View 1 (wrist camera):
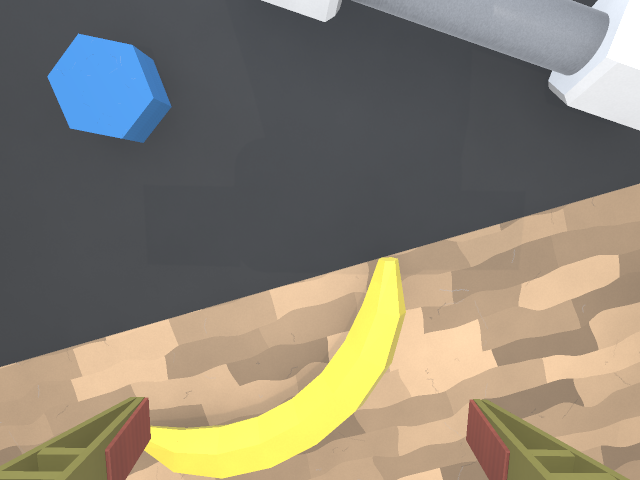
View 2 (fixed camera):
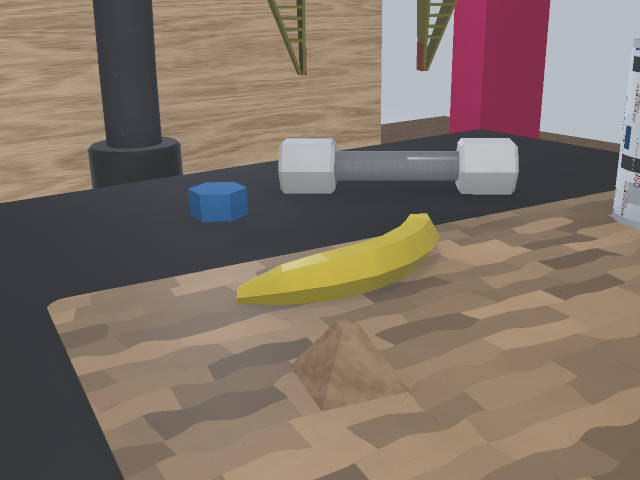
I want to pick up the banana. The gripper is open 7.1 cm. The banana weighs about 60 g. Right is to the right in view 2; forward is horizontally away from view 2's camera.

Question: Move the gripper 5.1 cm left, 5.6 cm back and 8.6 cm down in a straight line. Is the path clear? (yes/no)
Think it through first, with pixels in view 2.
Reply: Path of the gripper's tip: [363, 72] to [277, 238]
Height above the table: 10.8 cm to 2.1 cm
Nothing is in the way.
Answer: yes
